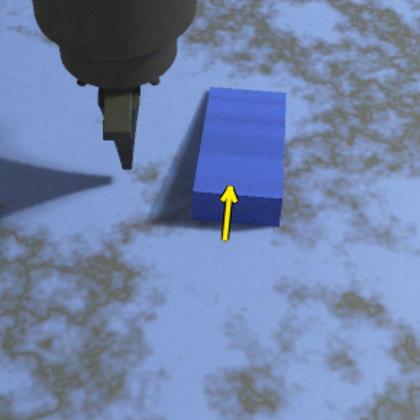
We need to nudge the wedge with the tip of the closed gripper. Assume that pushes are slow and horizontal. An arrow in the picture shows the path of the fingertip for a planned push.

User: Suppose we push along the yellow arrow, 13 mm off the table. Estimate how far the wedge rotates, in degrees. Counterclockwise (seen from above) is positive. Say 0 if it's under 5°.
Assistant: 0
